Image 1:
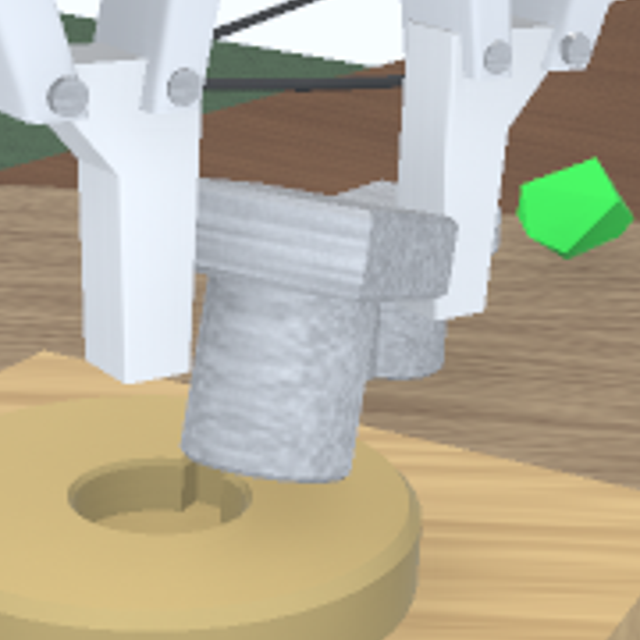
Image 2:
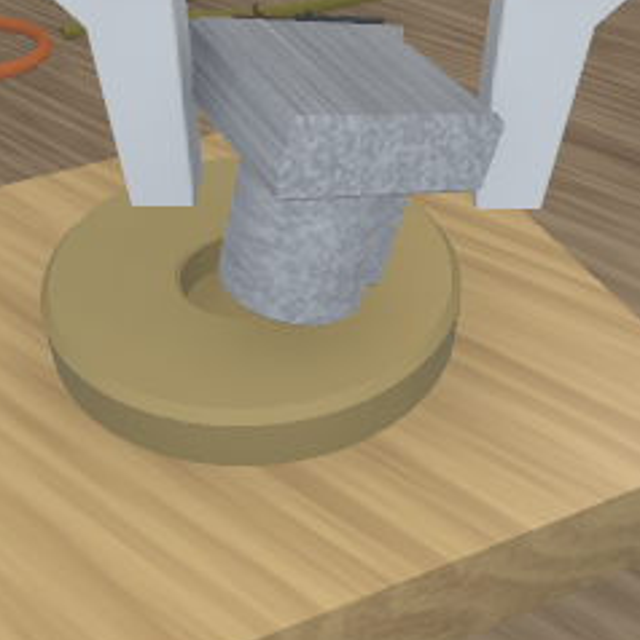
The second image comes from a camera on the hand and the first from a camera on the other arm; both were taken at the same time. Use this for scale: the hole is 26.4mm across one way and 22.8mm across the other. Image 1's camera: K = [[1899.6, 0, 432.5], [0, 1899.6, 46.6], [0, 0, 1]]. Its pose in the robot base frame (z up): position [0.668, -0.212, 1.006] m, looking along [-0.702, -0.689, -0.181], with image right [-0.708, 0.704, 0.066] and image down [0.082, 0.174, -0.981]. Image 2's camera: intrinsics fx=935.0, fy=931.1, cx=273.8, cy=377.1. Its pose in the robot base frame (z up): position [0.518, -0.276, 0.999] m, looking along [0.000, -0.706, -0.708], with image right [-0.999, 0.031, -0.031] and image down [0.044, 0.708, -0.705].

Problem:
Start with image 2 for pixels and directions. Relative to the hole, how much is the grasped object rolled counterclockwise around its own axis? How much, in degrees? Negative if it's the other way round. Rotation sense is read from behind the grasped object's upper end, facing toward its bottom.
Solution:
2

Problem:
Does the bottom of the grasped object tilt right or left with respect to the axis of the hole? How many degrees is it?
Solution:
13° left

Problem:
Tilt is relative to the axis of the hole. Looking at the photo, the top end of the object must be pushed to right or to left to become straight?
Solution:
left

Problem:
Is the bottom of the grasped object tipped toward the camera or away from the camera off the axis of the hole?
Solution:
toward

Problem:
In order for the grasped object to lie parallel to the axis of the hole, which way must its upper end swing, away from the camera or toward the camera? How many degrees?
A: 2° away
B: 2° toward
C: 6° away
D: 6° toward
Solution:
D

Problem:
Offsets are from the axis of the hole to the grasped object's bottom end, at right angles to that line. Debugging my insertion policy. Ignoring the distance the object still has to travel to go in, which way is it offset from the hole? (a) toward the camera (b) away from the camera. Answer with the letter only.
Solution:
a

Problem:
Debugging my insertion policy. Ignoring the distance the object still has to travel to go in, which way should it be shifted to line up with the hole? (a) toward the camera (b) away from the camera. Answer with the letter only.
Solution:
b
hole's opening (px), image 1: (160, 494)
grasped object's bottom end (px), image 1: (264, 464)
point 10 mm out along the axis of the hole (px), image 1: (163, 423)
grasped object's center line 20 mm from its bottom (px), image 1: (289, 311)
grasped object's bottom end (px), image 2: (289, 284)
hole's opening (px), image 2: (246, 270)
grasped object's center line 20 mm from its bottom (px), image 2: (318, 168)
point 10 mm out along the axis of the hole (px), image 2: (243, 221)
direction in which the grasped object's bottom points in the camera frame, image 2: [-0.20, 0.76, 0.62]
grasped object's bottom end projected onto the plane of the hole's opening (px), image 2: (290, 318)
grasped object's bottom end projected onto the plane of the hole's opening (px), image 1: (261, 514)
